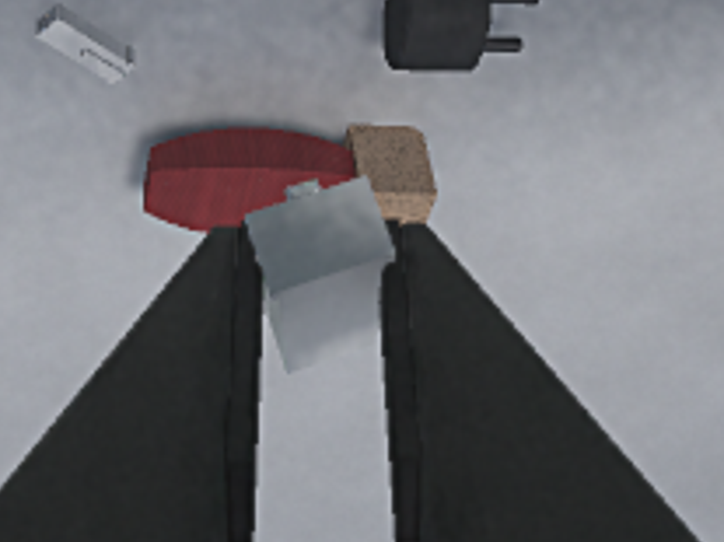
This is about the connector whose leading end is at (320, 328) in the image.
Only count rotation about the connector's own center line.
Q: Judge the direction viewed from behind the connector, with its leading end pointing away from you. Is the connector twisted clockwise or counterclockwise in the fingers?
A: counterclockwise
